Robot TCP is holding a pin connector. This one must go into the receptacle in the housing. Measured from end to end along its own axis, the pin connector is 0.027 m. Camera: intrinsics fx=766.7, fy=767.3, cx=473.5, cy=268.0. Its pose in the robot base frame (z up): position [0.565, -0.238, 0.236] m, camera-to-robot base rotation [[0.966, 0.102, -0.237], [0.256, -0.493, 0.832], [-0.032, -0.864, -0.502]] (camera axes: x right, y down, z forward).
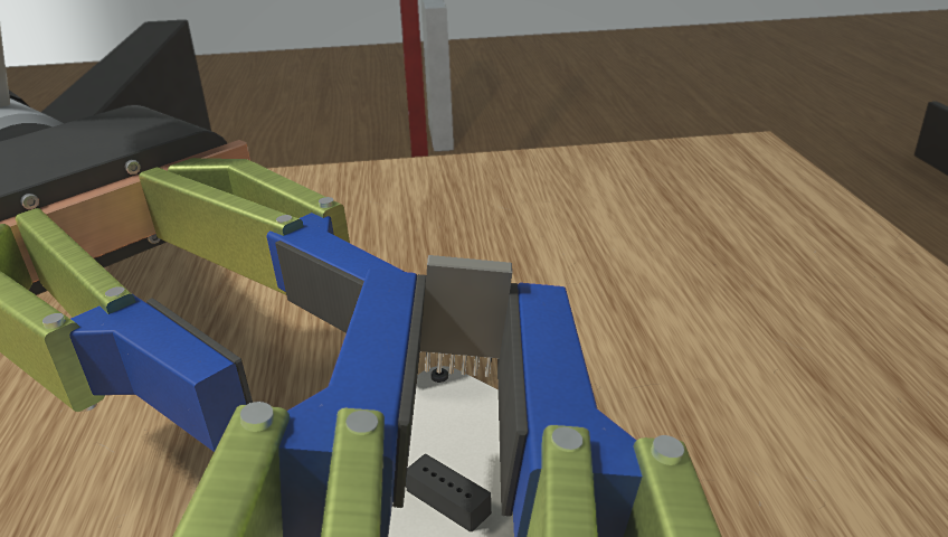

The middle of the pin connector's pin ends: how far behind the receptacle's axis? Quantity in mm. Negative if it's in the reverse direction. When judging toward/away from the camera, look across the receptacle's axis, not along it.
3.4

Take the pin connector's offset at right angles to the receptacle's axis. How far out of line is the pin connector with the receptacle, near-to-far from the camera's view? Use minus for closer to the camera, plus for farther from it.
+3.4 mm

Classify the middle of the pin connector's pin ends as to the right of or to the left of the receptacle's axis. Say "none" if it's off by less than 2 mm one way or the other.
Right

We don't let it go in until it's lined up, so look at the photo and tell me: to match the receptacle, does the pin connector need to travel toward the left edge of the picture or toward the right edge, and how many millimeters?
Toward the left edge, 3.7 mm

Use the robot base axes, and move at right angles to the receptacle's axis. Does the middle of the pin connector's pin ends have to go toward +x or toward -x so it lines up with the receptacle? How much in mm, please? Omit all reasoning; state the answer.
2.4 mm -x

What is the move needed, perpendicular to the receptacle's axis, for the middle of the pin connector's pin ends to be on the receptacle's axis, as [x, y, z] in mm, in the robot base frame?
[-2.4, -4.4, 0.0]

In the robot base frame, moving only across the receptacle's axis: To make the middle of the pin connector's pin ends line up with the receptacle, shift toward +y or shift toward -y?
-y

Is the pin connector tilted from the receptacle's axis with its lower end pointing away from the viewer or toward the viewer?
Away

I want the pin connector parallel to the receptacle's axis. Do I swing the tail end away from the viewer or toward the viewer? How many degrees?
3° away

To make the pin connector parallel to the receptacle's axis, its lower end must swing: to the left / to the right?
Right

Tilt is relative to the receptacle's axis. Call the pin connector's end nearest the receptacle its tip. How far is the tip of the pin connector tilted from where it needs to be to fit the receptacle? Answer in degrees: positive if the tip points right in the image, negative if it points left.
-8°

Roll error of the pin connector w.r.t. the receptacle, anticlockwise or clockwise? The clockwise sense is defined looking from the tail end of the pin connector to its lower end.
Anticlockwise

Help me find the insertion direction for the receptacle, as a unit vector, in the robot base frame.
[0.00, 0.00, -1.00]
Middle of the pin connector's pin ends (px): [457, 372]
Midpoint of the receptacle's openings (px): [446, 481]
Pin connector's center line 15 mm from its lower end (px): [464, 315]
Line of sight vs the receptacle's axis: 44°
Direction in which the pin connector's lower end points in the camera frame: [-0.10, 0.84, 0.53]

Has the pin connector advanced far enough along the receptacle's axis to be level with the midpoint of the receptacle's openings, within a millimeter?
No
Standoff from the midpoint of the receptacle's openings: 27.7 mm
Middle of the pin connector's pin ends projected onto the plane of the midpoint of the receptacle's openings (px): [462, 469]
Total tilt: 8°
